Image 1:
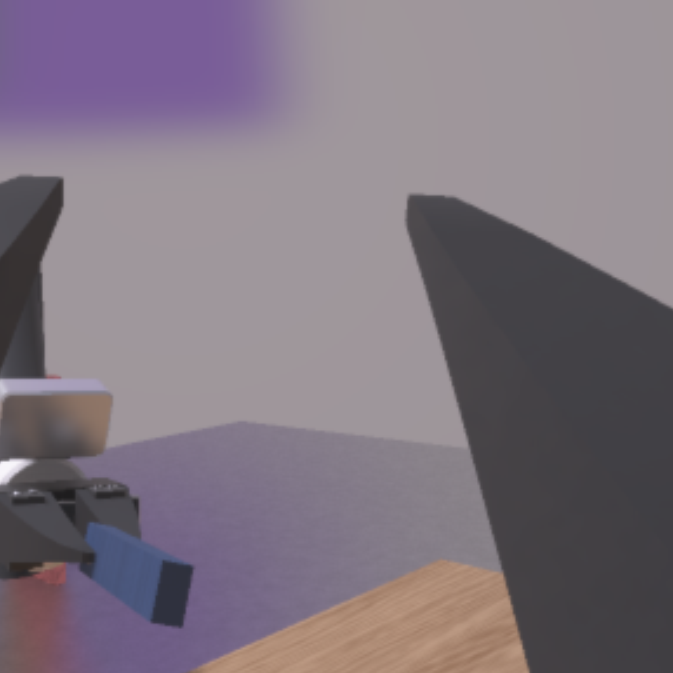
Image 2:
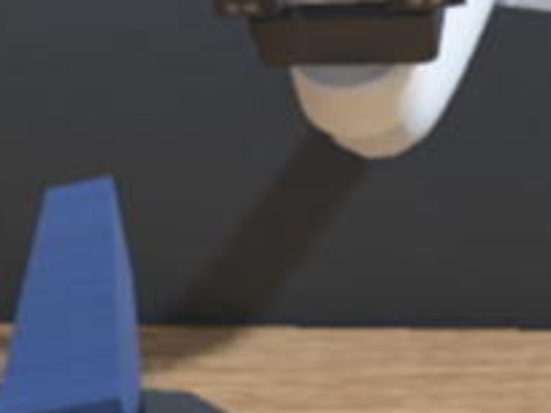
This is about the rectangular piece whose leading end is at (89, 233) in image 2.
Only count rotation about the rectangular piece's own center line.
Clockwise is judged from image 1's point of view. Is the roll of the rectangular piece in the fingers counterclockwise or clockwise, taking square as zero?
clockwise
